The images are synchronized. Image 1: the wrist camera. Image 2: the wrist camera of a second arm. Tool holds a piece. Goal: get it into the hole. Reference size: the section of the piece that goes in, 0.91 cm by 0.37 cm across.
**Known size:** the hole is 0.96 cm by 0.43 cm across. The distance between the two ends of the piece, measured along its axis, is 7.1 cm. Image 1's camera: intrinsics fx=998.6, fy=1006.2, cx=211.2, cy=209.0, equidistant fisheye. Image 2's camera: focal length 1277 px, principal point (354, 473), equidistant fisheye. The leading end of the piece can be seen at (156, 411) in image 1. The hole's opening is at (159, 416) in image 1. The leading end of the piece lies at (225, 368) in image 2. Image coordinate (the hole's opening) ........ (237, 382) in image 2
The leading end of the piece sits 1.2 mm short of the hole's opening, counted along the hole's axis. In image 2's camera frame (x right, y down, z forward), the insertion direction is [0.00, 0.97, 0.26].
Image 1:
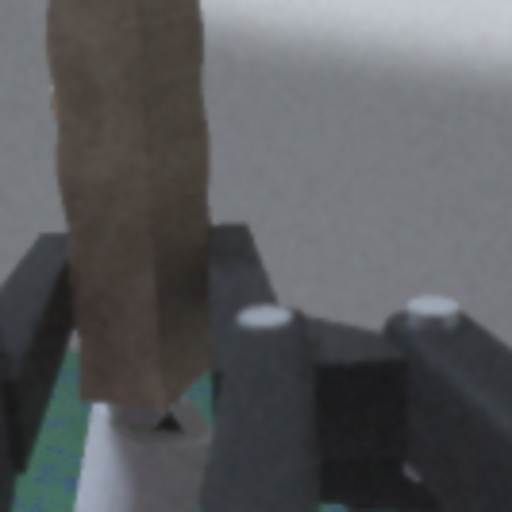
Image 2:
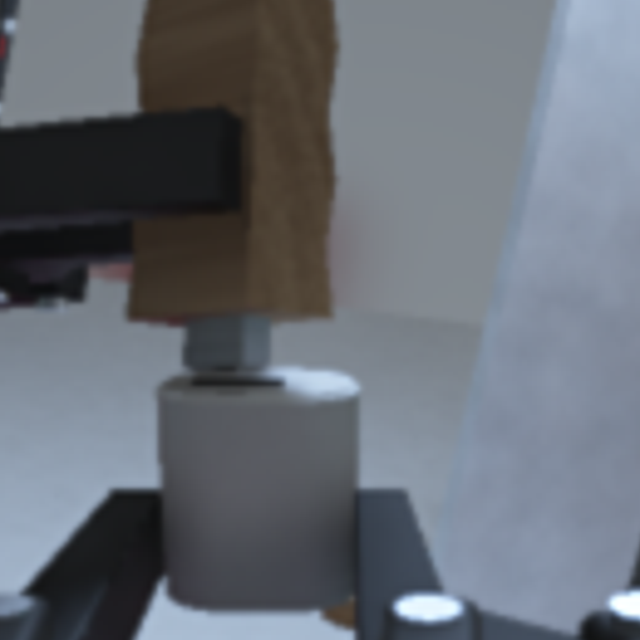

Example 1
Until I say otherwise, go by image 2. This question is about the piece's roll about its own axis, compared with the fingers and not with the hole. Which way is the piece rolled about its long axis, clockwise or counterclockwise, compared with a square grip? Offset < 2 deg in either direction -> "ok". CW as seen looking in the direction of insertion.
Clockwise
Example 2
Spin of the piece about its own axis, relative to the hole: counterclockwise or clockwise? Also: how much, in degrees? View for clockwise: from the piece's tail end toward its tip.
41 deg clockwise
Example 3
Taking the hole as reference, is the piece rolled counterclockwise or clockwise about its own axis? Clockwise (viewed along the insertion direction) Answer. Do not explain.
Clockwise
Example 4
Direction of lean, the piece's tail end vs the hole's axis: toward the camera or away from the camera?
Away
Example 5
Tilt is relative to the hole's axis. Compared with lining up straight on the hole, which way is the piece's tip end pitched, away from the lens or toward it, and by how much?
Toward the lens, 15°
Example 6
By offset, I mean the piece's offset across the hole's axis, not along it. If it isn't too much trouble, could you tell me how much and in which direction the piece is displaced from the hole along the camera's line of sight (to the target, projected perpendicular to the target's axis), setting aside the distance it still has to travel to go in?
1 mm away from the camera
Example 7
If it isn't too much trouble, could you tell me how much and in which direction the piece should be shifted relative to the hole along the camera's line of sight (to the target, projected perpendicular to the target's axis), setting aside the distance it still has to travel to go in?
1 mm toward the camera
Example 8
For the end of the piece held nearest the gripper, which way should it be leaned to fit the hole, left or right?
left
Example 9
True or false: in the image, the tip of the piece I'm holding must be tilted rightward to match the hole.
True
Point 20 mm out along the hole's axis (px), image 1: (188, 275)
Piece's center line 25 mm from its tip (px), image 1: (142, 230)
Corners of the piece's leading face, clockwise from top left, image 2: (184, 369), (242, 365), (267, 368), (209, 371)
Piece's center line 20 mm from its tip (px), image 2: (230, 179)
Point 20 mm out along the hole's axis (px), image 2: (234, 186)
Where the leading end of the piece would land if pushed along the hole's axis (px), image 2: (225, 380)
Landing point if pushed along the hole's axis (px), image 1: (154, 419)
